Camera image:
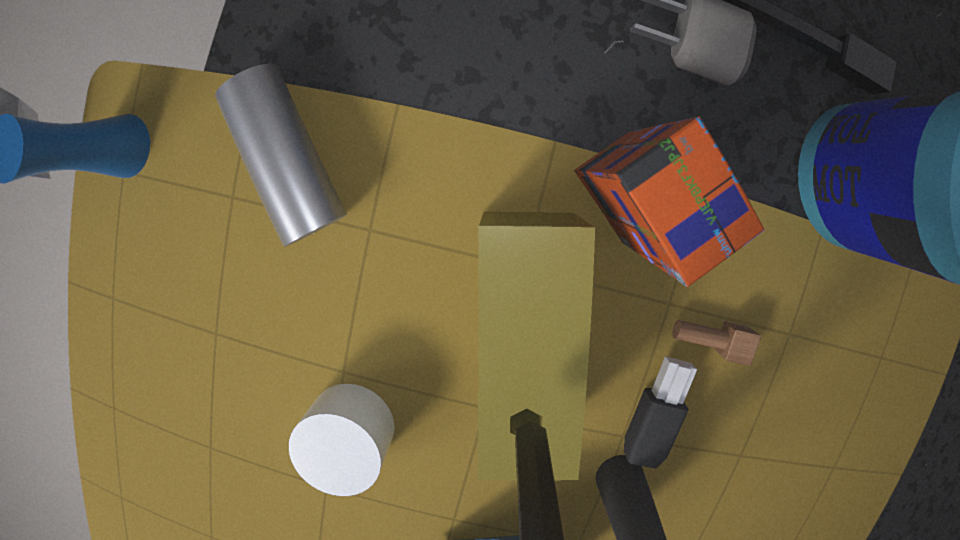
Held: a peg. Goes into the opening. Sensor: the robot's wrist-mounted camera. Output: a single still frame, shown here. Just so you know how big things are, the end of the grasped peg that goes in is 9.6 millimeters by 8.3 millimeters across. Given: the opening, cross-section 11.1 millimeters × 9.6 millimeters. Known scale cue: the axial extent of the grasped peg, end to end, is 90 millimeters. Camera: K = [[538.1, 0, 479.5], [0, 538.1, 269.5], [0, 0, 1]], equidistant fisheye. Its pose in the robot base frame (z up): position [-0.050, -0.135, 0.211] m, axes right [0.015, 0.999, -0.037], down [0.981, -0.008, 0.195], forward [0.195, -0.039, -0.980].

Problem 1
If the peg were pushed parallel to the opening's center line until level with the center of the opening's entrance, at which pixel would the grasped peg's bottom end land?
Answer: (528,413)
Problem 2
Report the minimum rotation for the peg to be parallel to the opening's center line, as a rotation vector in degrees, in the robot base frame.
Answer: [0, 0, 0]
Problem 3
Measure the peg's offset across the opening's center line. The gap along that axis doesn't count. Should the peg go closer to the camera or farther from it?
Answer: Farther
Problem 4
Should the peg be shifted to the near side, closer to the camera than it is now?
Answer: No
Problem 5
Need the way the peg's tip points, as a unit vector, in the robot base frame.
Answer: [-0.01, 0.00, -1.00]
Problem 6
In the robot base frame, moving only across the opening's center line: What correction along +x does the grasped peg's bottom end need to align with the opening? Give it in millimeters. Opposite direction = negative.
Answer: 4
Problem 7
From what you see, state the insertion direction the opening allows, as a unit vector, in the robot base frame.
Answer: [0.00, 0.00, -1.00]
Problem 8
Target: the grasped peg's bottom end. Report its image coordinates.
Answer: (530,436)
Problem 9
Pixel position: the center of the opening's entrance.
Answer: (526,424)
